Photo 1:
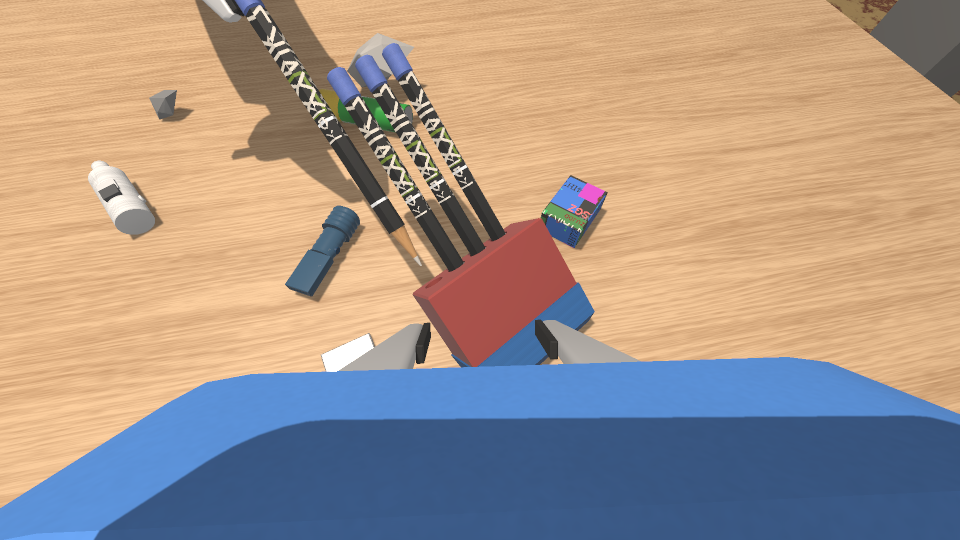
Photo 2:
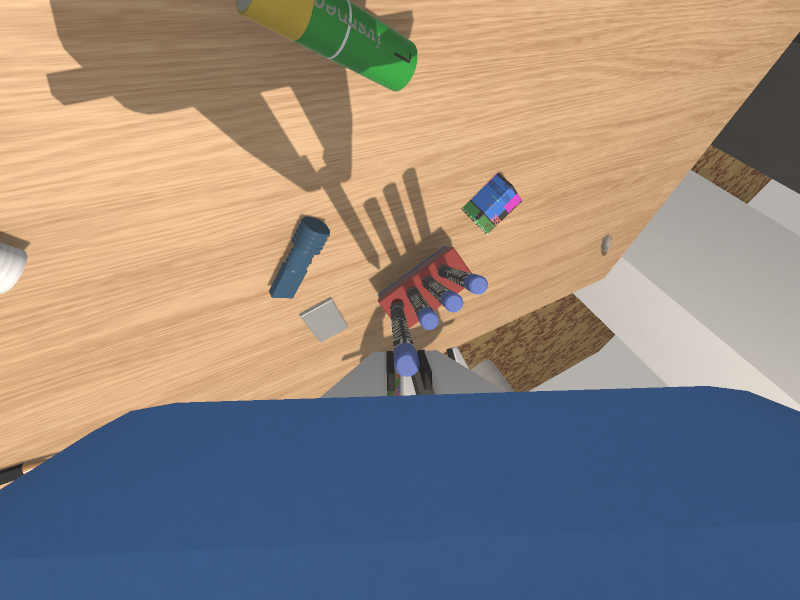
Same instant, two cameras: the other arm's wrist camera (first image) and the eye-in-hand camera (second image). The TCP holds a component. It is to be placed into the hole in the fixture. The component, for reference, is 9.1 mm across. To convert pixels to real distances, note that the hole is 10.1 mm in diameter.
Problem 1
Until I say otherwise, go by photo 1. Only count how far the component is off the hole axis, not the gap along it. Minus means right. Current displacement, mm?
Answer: 0.7 mm

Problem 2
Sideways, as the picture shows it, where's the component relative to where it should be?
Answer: Too far left

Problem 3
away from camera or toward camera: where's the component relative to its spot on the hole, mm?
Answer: away from camera, 2.9 mm

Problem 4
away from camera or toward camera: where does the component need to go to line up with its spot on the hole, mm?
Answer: toward camera, 2.9 mm
